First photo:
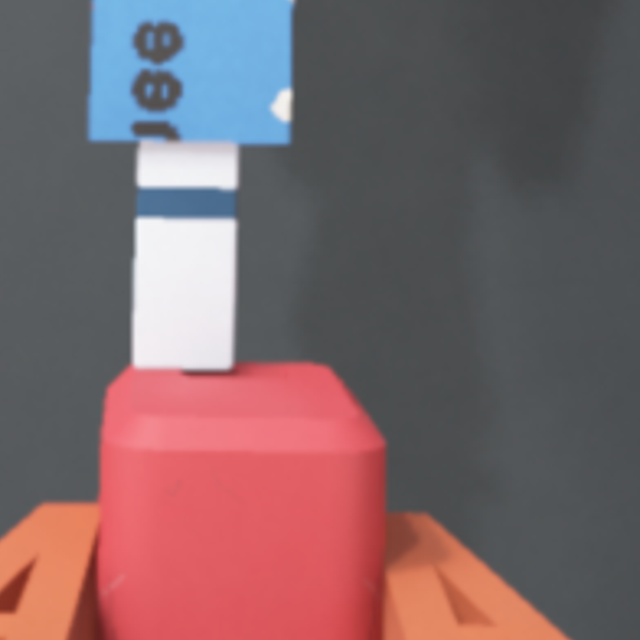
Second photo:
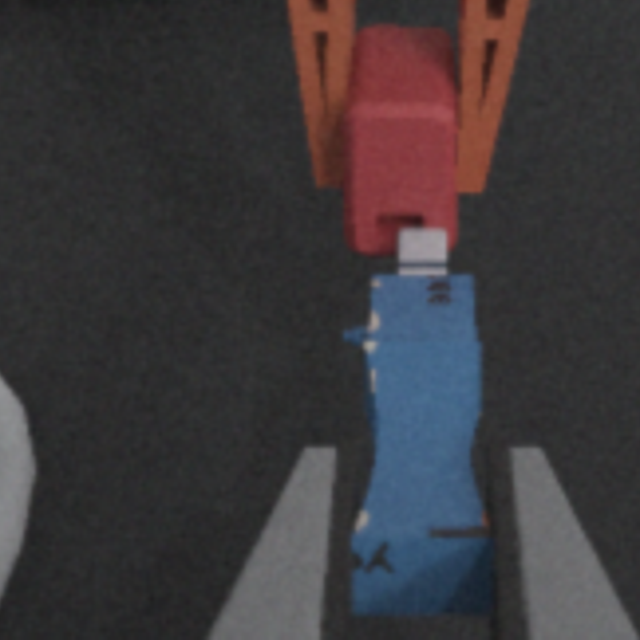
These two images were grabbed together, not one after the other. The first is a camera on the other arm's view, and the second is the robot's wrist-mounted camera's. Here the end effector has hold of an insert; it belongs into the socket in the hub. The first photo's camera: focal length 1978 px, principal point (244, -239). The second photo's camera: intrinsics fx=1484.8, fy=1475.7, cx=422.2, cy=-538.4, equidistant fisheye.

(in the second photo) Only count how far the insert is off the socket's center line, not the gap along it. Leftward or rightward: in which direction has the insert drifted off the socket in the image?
Rightward

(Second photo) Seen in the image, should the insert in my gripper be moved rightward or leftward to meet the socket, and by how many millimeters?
Leftward, 3.2 mm

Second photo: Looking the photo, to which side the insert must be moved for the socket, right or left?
Left

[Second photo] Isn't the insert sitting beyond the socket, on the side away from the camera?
Yes

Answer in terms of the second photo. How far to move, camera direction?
2.2 mm toward the camera.

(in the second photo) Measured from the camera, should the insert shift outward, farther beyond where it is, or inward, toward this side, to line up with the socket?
Inward
